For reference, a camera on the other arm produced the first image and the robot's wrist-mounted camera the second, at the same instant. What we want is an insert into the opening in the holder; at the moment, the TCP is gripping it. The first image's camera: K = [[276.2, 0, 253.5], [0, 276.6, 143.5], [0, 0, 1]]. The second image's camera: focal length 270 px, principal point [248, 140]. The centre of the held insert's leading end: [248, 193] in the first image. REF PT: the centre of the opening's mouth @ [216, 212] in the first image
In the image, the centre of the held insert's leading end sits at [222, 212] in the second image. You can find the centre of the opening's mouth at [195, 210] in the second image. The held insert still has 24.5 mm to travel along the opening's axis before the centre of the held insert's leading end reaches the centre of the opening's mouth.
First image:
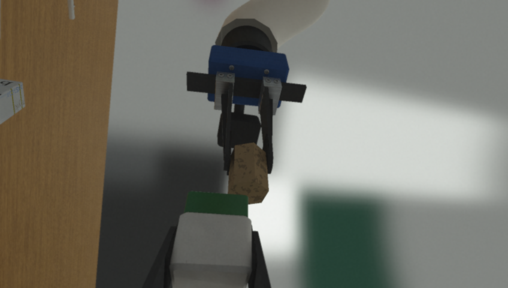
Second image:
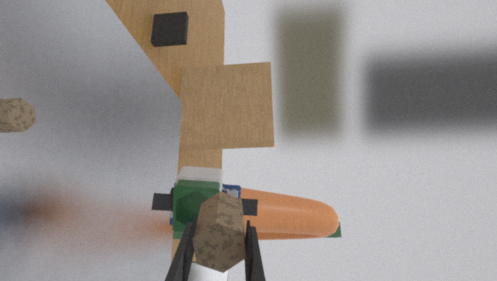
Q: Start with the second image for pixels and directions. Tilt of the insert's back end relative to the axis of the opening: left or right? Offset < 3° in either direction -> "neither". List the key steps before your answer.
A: Leading end at [222, 212]
30 mm back along its center line: [220, 241]
If it were straight, that would be at [220, 241]
The difference has a component of 0.7 px left
At about 1.99 px/mm, that's 0.7 / 1.99 = 0.4 mm
Its back end leans asin(0.4 / 30) = 1° that way, so its leading end points right
Answer: neither
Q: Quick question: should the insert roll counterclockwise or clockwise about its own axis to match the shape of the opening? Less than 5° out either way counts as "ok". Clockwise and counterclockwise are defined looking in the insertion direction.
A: clockwise
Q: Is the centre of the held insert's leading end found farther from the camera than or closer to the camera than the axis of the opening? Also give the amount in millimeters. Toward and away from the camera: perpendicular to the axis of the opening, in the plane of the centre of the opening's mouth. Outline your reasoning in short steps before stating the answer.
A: The second image: leading end at [222, 212], opening at [195, 210]
The first image: leading end at [248, 193], opening at [216, 212]
Let g be the gap along the axis, d the offset away from the second image's camera, and s the offset to the right in the second image
s ≈ 17.7 mm
In the second image it looks -2.9 mm out along the axis: 0.49 g + 0.87 d - 0.08 s = -2.9
In the first image it looks 13.1 mm out along the axis: 0.84 g + 0.54 d + 0.06 s = 13.1
Solving: g = 24.2 mm, d = -15.3 mm
Answer: closer, 15.3 mm
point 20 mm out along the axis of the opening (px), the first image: [219, 183]
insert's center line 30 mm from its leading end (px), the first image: [247, 160]
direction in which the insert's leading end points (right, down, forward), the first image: [0.03, 0.68, -0.73]
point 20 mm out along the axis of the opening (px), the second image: [191, 226]
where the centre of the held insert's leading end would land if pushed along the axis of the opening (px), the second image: [224, 194]
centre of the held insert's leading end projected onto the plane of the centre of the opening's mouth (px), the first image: [248, 227]
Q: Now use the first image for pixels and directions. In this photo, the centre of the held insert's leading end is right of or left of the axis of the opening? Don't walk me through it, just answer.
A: right
